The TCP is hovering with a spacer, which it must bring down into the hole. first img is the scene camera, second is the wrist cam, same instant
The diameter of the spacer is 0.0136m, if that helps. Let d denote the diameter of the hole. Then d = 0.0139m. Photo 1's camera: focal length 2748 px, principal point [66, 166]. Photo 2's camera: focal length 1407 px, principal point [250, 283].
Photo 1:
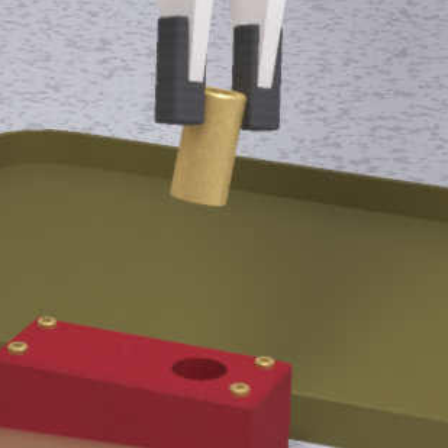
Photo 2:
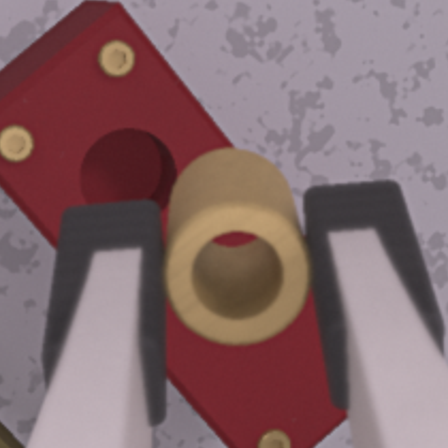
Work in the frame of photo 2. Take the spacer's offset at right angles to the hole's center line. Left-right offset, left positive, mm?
-3.4 mm
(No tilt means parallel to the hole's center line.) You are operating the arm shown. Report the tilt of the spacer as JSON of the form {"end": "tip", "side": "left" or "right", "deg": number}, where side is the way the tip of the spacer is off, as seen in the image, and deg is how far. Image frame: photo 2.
{"end": "tip", "side": "right", "deg": 13}
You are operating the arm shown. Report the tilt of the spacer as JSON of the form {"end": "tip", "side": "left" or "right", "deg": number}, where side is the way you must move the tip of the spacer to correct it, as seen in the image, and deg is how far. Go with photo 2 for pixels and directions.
{"end": "tip", "side": "left", "deg": 13}
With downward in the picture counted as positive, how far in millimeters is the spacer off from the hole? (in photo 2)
-2.2 mm
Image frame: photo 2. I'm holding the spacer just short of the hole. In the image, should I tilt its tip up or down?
Down
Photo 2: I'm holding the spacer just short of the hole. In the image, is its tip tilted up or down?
Up
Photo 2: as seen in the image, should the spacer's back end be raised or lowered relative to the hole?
it should be raised.
